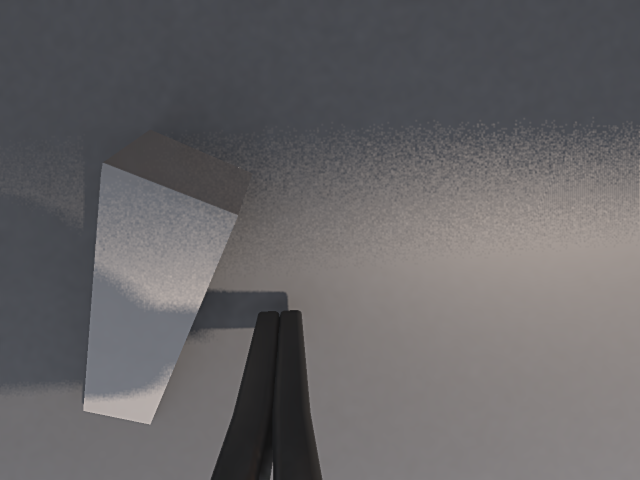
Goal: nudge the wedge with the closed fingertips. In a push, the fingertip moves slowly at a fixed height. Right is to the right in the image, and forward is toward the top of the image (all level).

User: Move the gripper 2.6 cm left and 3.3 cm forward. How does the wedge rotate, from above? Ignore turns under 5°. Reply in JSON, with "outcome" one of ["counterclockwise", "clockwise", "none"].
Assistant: {"outcome": "counterclockwise"}
